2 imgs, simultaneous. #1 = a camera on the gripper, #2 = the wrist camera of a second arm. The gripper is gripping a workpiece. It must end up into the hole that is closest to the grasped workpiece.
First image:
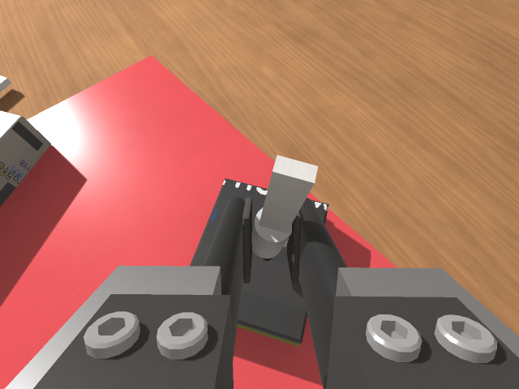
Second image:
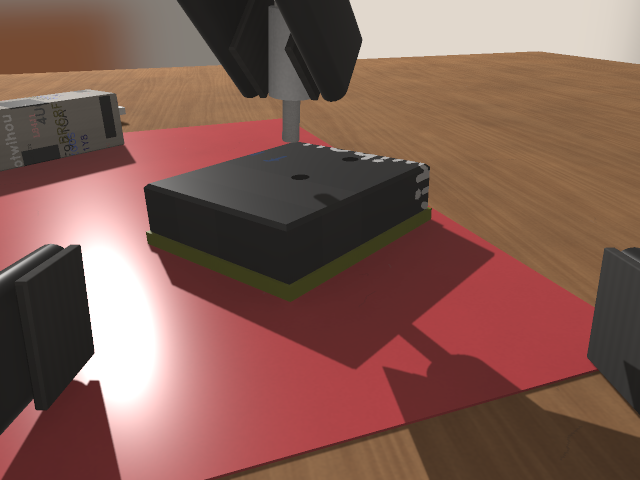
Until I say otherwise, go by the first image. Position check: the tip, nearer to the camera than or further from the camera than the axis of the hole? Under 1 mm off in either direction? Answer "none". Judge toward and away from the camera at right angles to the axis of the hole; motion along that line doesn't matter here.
Nearer

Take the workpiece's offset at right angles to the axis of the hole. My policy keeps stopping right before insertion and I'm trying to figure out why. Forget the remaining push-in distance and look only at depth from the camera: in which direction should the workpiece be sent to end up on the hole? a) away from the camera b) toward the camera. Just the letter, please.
a

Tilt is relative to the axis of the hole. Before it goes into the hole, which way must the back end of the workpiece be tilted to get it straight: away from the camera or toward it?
The back end must be tilted 2° away from the camera.

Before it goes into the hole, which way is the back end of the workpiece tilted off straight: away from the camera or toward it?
The back end is tilted 2° toward the camera.

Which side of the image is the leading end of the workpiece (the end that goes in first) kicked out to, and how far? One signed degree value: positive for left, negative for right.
5°

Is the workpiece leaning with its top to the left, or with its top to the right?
Top to the right

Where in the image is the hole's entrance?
(267, 255)

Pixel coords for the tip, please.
(263, 250)

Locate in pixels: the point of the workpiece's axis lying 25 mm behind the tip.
(269, 233)

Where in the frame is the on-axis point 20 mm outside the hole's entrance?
(268, 241)

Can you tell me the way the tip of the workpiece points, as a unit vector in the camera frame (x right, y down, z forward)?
[-0.09, 0.43, 0.90]

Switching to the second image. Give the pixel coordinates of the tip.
(290, 140)

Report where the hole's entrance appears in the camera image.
(300, 177)

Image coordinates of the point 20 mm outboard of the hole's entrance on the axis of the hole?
(297, 110)

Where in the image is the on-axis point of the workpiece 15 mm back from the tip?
(291, 88)

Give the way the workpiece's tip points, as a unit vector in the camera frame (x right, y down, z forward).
[-0.04, 0.89, 0.46]

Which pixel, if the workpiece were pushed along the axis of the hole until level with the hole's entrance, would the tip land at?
(292, 177)

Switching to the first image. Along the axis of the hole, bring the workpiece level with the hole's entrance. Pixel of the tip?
(263, 257)

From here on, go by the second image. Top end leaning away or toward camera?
toward

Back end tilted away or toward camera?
toward
